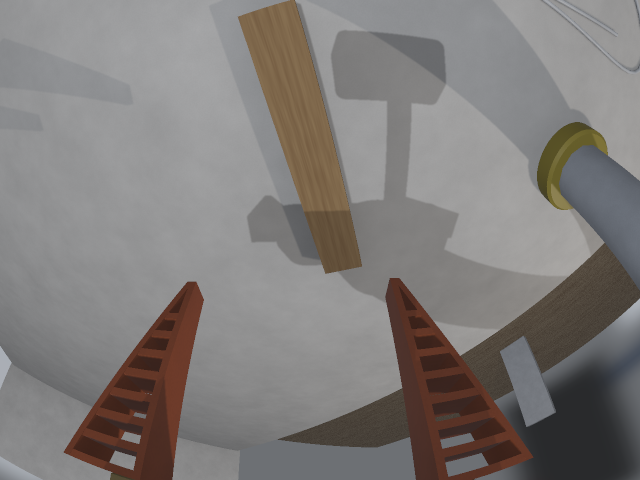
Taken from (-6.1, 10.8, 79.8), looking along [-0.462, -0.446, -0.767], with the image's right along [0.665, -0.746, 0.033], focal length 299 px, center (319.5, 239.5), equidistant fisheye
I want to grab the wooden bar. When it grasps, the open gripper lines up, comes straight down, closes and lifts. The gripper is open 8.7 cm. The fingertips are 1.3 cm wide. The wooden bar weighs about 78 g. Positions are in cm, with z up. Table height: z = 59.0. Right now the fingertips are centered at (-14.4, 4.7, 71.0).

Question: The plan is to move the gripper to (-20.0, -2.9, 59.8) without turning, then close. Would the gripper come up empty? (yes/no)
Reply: no

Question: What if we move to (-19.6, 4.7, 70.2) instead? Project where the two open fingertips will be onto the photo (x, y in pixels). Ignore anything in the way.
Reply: (170, 320) and (313, 323)

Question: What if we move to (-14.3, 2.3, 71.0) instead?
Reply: (244, 311) and (417, 305)

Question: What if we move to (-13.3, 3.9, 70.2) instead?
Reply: (229, 274) and (412, 269)
